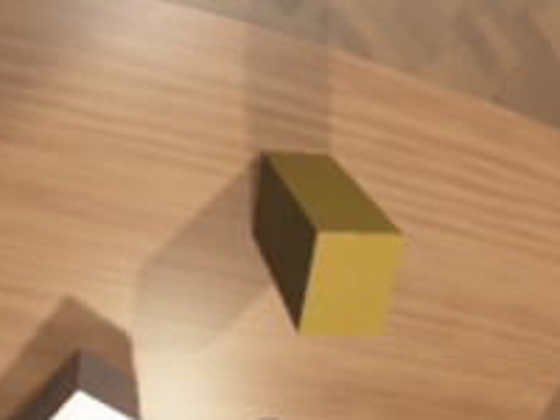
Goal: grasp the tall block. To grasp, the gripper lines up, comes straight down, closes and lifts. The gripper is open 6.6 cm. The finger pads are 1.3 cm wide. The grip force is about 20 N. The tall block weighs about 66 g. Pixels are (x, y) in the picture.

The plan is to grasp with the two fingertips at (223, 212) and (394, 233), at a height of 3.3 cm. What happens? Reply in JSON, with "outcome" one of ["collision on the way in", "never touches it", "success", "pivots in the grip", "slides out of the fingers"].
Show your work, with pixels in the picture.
Way in: clear.
The fingers overlap it by 4.2 cm from their tips.
Width at the pads: 2.8 cm
Once gripped, the pads press on it head-on.
Weight: about 66 g
Center of mass: (317, 234), 0.2 cm horizontally from the middle of where it's gripped
The pads can hold that.
Answer: {"outcome": "success"}
